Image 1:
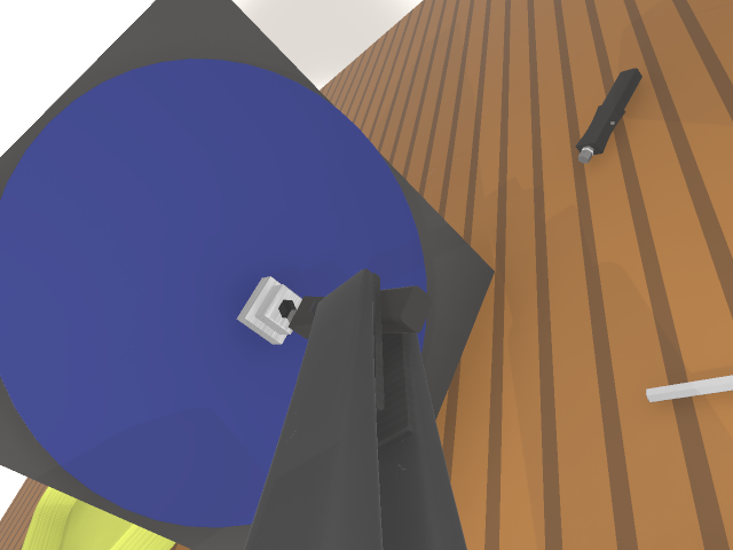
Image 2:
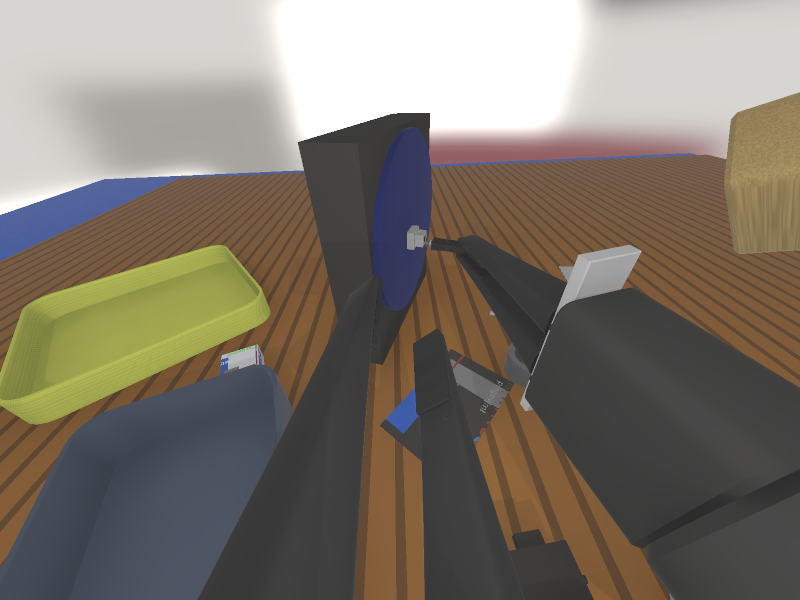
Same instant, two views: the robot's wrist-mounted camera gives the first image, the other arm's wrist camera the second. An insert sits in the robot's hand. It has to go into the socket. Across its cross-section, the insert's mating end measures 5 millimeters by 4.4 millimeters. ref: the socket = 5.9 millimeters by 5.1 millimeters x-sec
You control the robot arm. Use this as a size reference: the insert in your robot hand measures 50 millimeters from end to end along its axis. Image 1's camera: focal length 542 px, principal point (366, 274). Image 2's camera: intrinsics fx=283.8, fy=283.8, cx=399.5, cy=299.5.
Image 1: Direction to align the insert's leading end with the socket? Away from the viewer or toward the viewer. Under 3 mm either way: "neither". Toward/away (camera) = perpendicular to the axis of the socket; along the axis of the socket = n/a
neither
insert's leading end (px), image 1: (294, 318)
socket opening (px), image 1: (287, 309)
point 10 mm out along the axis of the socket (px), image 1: (306, 307)
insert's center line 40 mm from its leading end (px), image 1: (386, 311)
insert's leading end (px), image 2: (425, 242)
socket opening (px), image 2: (424, 238)
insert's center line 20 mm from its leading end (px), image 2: (451, 245)
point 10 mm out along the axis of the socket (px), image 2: (437, 240)
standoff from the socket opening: 1.1 mm
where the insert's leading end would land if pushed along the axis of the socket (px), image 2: (424, 242)
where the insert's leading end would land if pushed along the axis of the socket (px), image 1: (292, 318)
